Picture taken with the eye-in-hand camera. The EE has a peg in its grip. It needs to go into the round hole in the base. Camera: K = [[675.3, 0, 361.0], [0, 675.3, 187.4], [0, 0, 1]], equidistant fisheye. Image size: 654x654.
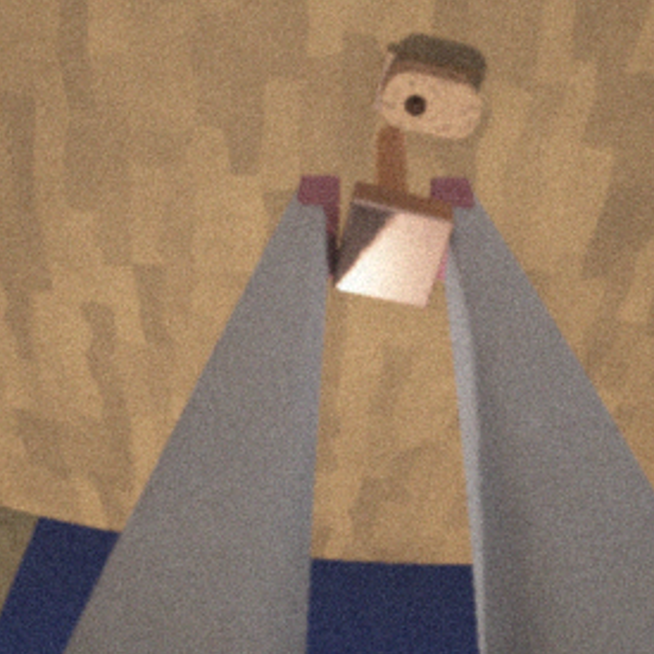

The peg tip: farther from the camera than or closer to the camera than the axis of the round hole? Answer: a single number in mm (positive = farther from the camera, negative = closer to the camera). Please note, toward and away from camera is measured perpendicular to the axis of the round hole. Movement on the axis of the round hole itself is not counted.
-12
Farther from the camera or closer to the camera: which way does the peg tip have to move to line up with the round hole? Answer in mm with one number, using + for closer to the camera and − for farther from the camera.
-12
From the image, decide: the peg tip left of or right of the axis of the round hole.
left
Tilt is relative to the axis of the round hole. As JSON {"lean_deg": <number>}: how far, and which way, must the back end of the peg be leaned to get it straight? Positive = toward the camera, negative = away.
{"lean_deg": -4}
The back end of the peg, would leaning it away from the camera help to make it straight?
Yes
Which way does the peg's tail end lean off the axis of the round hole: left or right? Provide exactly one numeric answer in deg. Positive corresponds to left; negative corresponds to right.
1
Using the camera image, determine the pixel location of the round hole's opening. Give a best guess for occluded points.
[415, 105]
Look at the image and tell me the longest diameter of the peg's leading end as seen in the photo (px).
29 px
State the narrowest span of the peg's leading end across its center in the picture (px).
28 px
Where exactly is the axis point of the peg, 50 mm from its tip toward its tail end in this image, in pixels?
[391, 217]
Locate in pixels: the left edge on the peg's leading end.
[376, 142]
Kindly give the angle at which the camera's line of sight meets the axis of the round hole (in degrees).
19°
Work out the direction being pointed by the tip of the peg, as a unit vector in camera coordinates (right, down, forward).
[0.04, -0.38, 0.93]
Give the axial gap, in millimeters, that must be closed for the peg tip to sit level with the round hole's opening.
Can't tell exactly at this size: roughly 45 to 70 mm. A closer look would help.
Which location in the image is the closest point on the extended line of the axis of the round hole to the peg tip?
[430, 175]
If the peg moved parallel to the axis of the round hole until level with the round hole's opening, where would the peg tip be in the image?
[384, 77]
